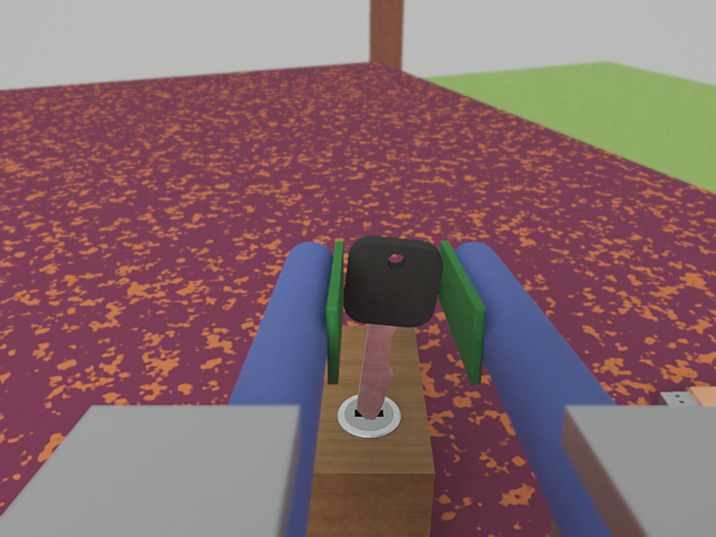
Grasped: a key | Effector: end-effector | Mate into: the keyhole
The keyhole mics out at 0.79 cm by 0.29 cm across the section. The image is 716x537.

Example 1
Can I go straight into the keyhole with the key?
Not yet. Tilt the key's top 7 degrees to the left, pivoting on its lower end. Shift the key 0.0087 m away from the viewer. Then push it straight in.
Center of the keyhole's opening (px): x=369, y=413
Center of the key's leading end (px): x=370, y=416
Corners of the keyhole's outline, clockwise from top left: x=354, y=409, x=383, y=409, x=383, y=417, x=354, y=417
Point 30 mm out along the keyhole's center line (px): x=370, y=322
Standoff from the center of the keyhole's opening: 0.0070 m
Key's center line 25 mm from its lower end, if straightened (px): x=371, y=335
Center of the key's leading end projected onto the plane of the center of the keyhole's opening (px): x=369, y=436
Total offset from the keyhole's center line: 0.0087 m
